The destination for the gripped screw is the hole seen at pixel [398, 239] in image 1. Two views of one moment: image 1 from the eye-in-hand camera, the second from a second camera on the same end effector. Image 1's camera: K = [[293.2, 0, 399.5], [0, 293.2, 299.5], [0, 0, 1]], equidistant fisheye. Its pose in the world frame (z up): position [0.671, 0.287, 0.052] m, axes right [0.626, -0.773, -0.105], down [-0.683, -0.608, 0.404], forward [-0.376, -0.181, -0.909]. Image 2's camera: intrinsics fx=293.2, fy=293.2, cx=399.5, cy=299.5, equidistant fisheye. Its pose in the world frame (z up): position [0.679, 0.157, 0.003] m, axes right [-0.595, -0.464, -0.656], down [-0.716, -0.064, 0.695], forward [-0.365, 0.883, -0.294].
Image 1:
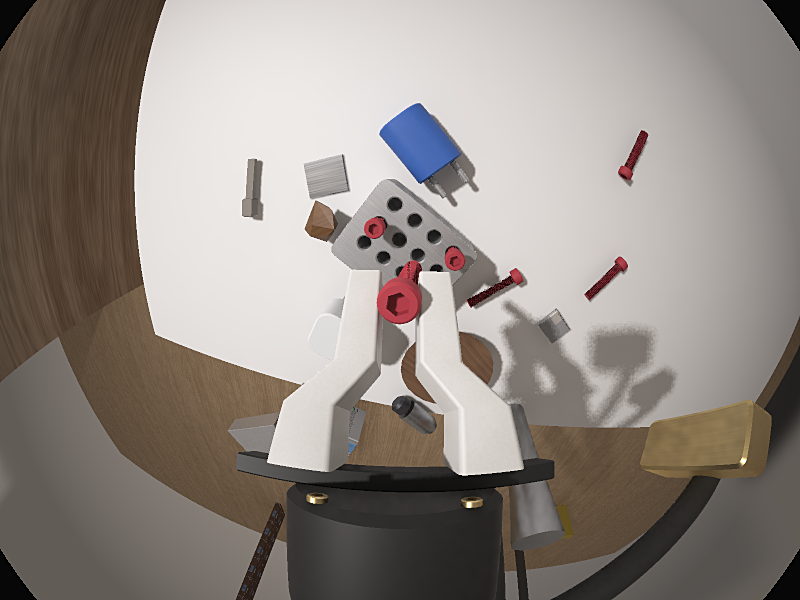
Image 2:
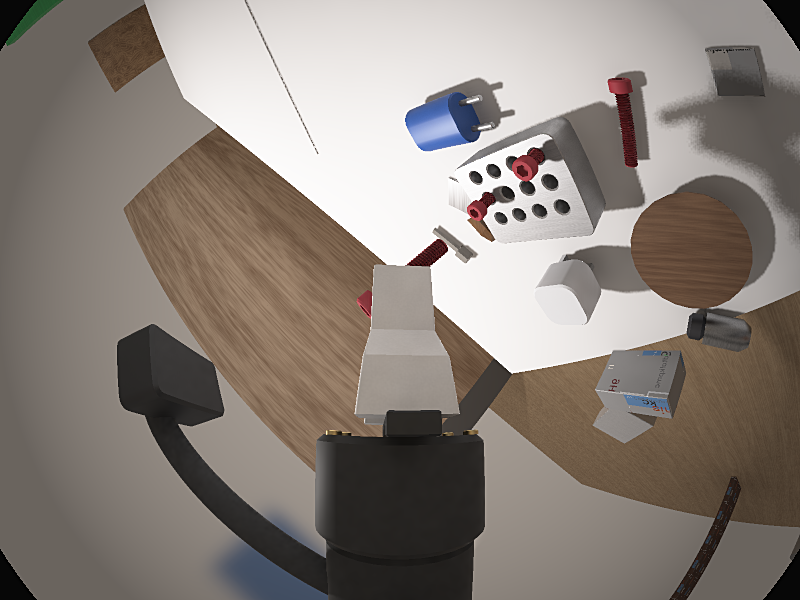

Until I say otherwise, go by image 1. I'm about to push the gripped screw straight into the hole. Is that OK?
No. Swing the gripped screw's rear end 6° toward the bottom of the picture, pivoting on its leading end. Move the gripped screw 13.7 mm left and 2.3 mm toward the bottom of the picture. Then guide it straight in.
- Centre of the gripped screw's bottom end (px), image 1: (413, 269)
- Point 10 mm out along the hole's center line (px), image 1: (397, 243)
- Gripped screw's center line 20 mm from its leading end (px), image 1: (408, 280)
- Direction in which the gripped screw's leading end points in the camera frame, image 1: [0.13, -0.31, 0.94]
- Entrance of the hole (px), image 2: (507, 193)
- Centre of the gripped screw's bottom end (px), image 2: (442, 245)
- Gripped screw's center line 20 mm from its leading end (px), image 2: (411, 271)
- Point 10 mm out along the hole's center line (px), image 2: (499, 201)
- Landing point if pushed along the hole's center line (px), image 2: (509, 175)
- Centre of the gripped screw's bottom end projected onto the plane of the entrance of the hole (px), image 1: (419, 237)
